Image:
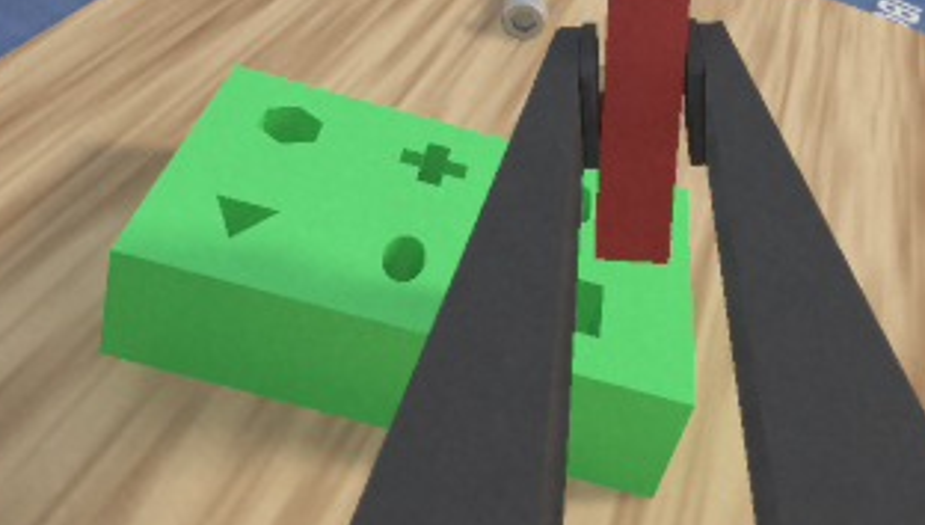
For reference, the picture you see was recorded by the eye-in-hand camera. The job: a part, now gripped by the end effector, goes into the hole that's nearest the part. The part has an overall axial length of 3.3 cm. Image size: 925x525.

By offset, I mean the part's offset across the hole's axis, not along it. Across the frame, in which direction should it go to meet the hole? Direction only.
left
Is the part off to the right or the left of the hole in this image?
The right
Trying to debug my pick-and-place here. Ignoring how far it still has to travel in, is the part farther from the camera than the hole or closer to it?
Closer
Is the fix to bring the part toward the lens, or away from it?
Away from the lens, 2.1 mm.
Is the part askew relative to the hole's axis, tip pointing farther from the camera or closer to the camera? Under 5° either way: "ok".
closer
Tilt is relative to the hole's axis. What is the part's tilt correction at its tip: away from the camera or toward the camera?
The tip needs 7° away from the camera.
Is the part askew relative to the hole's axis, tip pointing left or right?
right
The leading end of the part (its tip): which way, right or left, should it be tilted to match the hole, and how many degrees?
Left, 15°
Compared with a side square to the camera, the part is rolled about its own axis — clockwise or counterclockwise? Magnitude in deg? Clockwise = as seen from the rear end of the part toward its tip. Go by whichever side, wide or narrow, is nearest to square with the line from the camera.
counterclockwise, 3°
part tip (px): (630, 243)
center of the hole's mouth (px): (564, 301)
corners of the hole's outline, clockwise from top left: (531, 266), (603, 285), (600, 338), (522, 317)
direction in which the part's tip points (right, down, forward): [-0.04, 0.95, 0.31]
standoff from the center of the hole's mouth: 13.9 mm
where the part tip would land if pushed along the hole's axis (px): (598, 326)
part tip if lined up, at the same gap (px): (594, 218)
